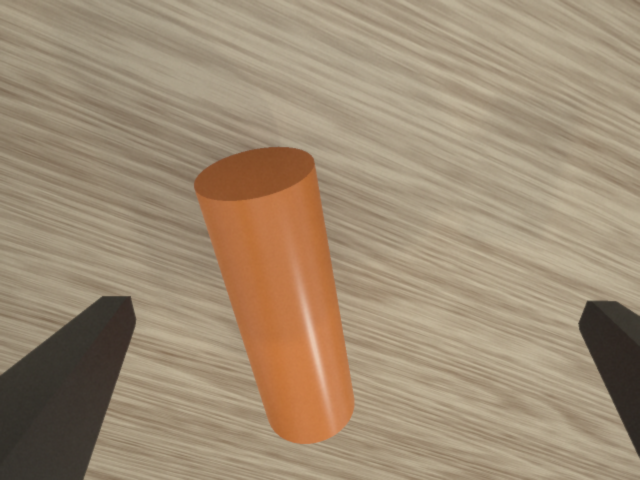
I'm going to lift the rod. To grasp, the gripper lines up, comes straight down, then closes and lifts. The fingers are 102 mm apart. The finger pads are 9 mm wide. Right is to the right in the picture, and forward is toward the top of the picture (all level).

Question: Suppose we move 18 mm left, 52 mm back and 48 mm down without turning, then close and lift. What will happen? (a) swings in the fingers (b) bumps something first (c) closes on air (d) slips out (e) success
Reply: e

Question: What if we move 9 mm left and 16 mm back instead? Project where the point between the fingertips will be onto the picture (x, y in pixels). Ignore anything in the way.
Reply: (319, 360)

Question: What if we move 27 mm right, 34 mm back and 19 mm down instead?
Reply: (440, 356)

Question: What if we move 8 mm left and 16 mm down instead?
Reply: (324, 268)

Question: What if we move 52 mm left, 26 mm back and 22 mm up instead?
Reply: (121, 468)

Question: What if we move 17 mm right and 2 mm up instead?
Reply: (437, 317)

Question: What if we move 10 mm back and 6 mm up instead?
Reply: (358, 359)

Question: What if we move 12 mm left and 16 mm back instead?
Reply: (306, 359)

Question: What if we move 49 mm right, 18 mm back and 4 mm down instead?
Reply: (547, 353)
